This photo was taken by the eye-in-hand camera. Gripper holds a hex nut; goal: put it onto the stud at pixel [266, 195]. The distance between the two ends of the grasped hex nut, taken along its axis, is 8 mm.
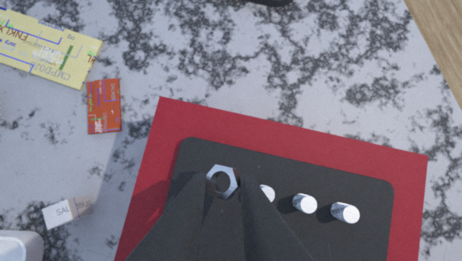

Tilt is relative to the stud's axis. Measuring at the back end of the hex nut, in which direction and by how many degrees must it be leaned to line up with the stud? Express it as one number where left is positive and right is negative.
-20°
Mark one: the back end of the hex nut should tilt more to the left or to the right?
right
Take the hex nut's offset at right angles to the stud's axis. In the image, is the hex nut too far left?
Yes
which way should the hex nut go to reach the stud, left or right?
right
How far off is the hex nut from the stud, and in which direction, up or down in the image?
7.7 mm up
